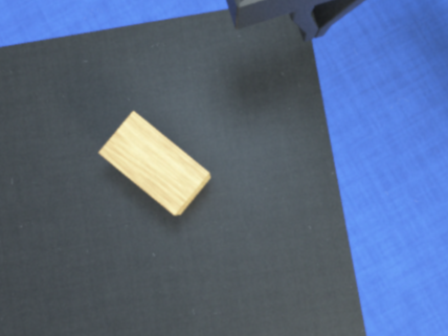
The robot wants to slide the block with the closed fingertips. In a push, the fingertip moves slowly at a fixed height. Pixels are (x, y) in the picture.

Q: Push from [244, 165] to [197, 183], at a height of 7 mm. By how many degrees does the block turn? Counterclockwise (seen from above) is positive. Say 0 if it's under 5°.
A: -28
